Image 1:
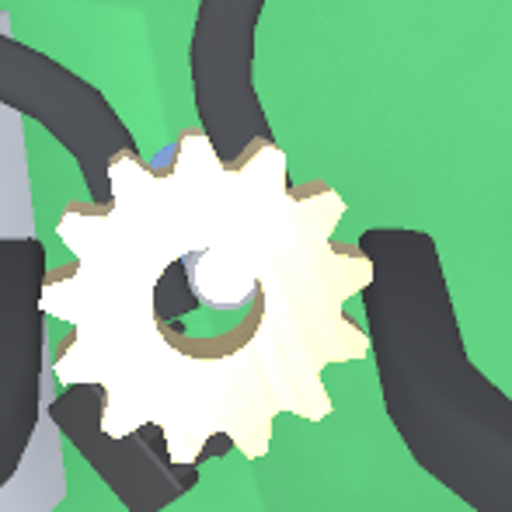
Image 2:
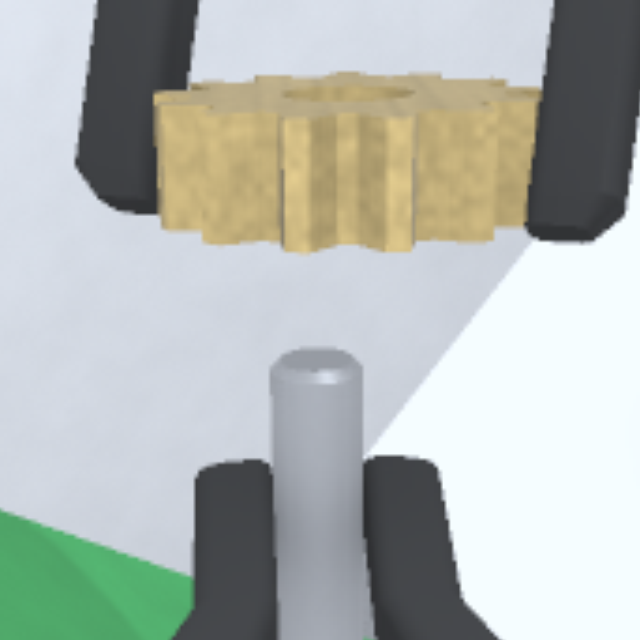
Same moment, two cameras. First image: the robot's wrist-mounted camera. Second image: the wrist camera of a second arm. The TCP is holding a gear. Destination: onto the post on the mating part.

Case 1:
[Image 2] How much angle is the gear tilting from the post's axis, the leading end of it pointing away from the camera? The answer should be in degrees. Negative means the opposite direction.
-3
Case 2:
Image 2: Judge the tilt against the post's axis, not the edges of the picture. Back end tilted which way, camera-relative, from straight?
Away from the camera.
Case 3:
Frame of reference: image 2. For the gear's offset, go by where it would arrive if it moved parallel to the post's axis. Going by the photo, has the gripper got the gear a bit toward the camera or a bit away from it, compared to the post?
A bit toward the camera, 1.1 mm.
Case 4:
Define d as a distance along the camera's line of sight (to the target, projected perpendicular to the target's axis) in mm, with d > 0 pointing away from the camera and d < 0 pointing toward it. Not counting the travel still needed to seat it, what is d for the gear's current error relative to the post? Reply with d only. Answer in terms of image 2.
-1.1
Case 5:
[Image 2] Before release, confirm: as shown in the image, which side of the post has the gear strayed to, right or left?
Right
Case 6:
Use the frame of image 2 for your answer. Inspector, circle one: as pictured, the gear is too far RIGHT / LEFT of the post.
Right
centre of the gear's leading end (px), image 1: (202, 285)
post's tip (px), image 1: (225, 274)
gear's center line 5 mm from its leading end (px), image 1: (205, 297)
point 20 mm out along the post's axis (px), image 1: (239, 305)
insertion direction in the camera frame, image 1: [-0.02, -0.20, 0.98]
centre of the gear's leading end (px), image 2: (347, 214)
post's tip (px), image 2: (316, 359)
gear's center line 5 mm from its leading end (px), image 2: (347, 139)
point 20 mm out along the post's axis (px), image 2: (313, 72)
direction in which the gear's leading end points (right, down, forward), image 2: [0.02, 0.92, 0.40]
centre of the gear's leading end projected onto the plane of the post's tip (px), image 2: (348, 364)
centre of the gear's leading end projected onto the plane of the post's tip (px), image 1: (197, 270)
